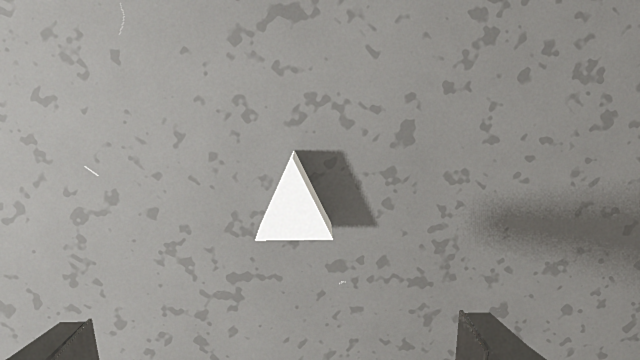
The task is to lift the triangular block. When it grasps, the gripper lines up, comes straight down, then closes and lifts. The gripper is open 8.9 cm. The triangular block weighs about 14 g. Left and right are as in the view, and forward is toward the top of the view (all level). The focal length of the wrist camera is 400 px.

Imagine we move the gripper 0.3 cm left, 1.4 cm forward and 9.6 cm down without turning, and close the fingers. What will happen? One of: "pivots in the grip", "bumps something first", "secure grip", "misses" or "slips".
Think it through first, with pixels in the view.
Open fingertips: (193, 186) and (383, 182)
Their height above the table: 1.6 cm
Way in: clear.
The fingers overlap it by 0.5 cm from their tips.
Width at the pads: 1.9 cm
Once gripped, the pads press on it about 25° from head-on.
Weight: about 14 g
Center of mass: (294, 206), 1.2 cm horizontally from the middle of where it's gripped
The pads can hold that.
Answer: secure grip

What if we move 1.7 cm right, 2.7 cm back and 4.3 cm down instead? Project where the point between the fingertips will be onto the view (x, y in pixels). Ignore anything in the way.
(336, 329)

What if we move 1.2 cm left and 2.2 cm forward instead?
(224, 260)

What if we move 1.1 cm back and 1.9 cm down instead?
(284, 332)

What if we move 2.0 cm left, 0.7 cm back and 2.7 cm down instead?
(223, 306)

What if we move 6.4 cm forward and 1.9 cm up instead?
(257, 77)

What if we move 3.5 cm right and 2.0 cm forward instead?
(423, 266)

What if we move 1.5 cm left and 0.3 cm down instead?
(218, 334)
